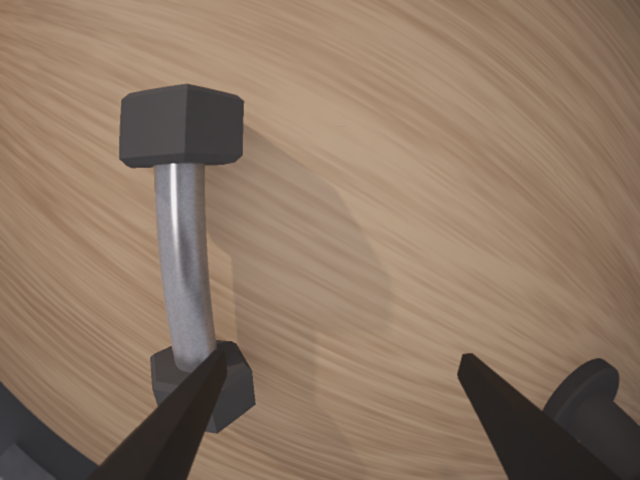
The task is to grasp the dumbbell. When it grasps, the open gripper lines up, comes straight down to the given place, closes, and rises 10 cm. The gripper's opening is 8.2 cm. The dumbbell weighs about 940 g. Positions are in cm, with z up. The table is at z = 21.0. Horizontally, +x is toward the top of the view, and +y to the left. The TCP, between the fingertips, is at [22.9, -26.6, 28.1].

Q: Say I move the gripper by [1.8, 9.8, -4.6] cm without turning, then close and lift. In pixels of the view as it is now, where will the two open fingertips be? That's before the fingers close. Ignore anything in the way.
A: [88, 265] and [218, 275]

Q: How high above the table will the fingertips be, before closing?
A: 2.5 cm

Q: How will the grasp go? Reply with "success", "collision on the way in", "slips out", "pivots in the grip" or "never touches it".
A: success

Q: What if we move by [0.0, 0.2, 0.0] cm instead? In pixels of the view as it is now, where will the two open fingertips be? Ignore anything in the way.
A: [220, 361] and [454, 364]

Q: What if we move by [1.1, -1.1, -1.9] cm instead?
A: [264, 311] and [470, 313]

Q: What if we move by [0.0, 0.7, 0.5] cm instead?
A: [201, 368] and [446, 374]

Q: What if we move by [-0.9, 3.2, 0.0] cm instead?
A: [152, 371] and [371, 390]
